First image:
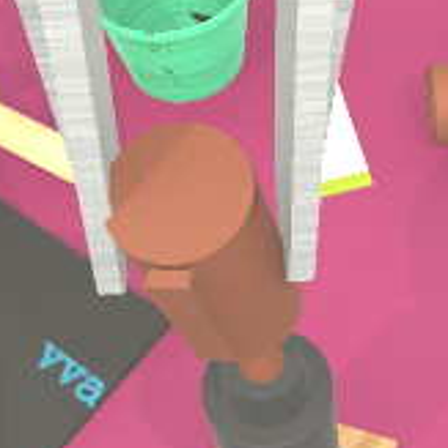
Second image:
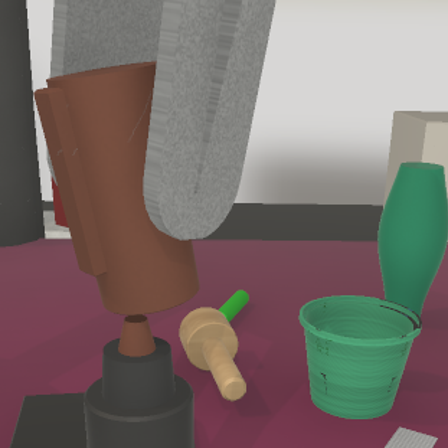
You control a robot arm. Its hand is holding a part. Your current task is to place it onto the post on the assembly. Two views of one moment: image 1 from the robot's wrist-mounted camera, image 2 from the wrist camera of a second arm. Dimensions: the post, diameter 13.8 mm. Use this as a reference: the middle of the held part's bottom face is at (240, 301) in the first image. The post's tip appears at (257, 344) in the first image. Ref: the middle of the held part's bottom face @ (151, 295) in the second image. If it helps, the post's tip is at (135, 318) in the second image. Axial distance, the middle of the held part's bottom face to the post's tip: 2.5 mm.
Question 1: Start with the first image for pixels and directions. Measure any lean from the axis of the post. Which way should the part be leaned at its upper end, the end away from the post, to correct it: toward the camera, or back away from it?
Back away from it
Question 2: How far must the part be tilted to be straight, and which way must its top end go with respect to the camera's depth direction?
7 degrees, top end away from the camera
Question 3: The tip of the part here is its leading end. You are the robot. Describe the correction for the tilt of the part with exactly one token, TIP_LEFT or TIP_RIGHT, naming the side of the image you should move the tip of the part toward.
TIP_LEFT
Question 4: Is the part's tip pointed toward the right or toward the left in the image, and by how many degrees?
Toward the right, 7°
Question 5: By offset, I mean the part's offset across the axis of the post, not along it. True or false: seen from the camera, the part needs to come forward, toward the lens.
True
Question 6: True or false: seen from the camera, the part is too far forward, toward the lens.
False
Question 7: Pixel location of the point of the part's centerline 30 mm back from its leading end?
(194, 222)
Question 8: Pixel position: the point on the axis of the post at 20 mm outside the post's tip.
(244, 278)
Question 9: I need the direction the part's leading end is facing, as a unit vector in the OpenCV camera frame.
[0.19, 0.44, 0.88]
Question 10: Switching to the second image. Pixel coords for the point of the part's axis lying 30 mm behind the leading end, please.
(116, 130)
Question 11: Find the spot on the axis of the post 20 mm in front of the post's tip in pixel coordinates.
(131, 208)
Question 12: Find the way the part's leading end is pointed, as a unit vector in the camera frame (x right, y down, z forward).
[0.13, 0.88, 0.45]
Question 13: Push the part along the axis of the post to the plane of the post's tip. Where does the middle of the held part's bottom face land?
(152, 307)
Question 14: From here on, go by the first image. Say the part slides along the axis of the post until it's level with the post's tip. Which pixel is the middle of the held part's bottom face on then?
(242, 309)
